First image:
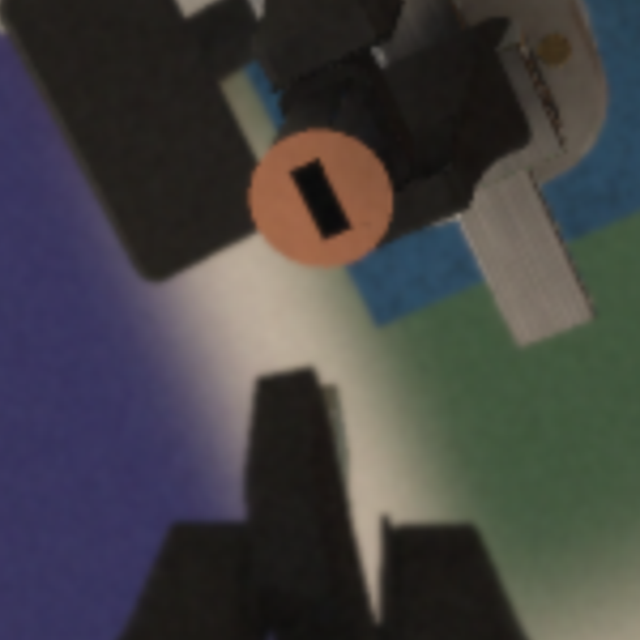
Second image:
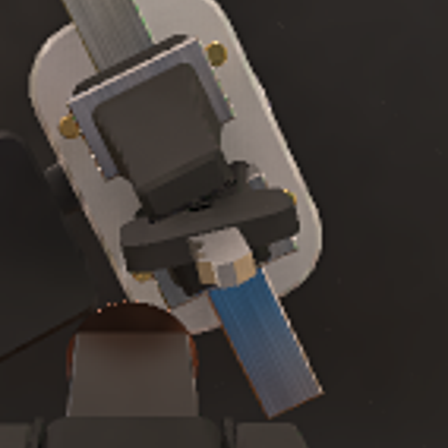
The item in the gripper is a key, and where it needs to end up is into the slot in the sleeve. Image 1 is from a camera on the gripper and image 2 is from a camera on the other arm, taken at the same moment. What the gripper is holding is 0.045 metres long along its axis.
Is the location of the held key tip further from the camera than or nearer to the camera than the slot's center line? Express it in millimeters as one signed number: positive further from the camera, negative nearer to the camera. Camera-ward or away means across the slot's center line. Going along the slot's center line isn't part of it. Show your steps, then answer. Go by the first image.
Tip at (322, 397), slot at (320, 199)
Gap along the axis ≈ 18.7 mm
Pushed straight in, it lands at (344, 313)
Its miss has a component of 101.7 px further from the camera
Scale that way ≈ 10.4 px/mm
Offset = 101.7 / 10.4 = 9.8 mm
Answer: 9.8
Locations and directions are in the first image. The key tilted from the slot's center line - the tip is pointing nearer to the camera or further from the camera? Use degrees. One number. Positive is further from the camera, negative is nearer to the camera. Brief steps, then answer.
Tip at (322, 397)
30 mm back along its center line: (323, 573)
If it were straight, that would be at (271, 595)
The difference has a component of 33.8 px nearer to the camera
At about 13.85 px/mm, that's 33.8 / 13.85 = 2.4 mm
Its tail end leans asin(2.4 / 30) = 5° that way, so its tip points further from the camera
Answer: 5
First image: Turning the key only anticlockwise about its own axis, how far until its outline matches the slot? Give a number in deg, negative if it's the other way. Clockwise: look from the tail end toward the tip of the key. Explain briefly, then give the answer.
Across its tip, its midline runs from (306, 401) to (339, 394)
Matched to the slot, that would run from (307, 404) to (338, 390)
So it's rolled about 14° clockwise
Answer: 14
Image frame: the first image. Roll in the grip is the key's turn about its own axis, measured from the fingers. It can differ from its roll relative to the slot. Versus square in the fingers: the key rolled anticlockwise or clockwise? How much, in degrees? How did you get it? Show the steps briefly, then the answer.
Across its tip, its midline runs from (306, 401) to (339, 394)
Square in the fingers, that would run from (306, 397) to (339, 397)
So it's rolled about 13° anticlockwise
Answer: Anticlockwise, 13°
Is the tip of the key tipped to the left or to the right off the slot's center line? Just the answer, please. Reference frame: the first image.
Left
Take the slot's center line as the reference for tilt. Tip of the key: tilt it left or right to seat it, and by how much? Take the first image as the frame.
Right by 5°
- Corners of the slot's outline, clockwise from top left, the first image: (288, 171), (318, 157), (353, 228), (323, 241)
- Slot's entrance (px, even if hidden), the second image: (131, 364)
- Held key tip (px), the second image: (226, 275)
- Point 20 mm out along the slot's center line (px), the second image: (131, 295)
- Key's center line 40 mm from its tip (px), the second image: (203, 220)
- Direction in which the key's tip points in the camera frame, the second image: [-0.01, 0.20, -0.98]
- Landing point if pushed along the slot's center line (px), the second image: (242, 337)
